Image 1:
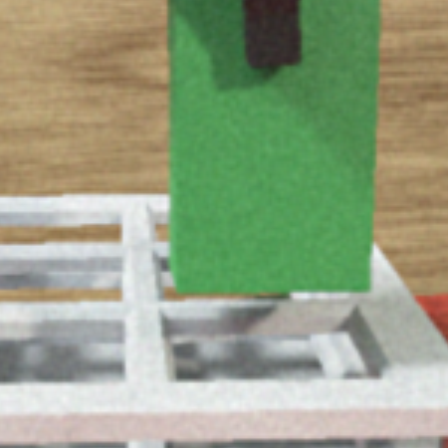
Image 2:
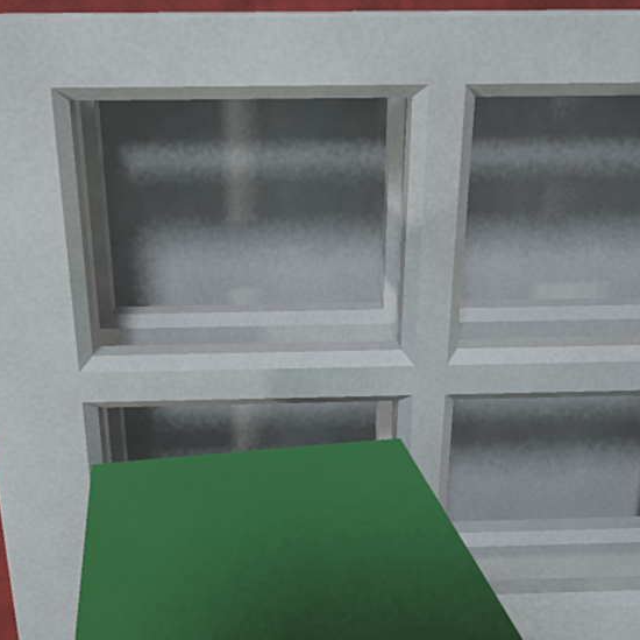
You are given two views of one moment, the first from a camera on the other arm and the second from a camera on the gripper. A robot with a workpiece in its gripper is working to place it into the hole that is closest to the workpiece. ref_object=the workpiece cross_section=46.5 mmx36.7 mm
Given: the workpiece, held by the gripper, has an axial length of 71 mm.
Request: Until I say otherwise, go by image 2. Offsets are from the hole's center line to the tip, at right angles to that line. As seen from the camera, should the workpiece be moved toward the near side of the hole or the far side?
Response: far
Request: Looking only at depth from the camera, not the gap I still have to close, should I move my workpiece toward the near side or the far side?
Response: Toward the far side.
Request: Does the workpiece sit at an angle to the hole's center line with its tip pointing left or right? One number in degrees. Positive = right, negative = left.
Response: -7.6
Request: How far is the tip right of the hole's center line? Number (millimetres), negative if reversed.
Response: 0.1
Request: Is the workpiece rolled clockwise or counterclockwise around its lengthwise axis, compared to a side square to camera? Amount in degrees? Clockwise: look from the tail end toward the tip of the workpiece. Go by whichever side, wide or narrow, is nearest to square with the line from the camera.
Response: 9.2° clockwise
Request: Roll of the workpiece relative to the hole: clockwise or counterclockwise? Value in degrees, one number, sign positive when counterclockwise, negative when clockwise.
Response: -0.4
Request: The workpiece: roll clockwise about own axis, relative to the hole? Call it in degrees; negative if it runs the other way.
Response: 0.4
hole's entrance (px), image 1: x=269, y=340
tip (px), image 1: x=262, y=279
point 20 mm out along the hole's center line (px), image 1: x=272, y=243
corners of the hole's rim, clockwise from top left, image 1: x=167, y=309, x=348, y=307, x=387, y=375, x=177, y=378
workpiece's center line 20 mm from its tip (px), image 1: x=264, y=177
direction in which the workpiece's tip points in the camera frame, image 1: [0.01, 0.95, 0.30]
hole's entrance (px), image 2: x=251, y=514
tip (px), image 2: x=251, y=552
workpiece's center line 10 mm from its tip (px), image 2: x=260, y=594
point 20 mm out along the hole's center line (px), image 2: x=251, y=592
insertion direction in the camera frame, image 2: [-0.04, -0.34, 0.94]
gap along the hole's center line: 12.7 mm
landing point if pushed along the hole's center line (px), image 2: x=252, y=506
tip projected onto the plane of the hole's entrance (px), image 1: x=261, y=340
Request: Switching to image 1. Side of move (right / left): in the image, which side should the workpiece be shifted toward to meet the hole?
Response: Right
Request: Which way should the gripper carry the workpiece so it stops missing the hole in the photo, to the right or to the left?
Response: It should carry it to the right.
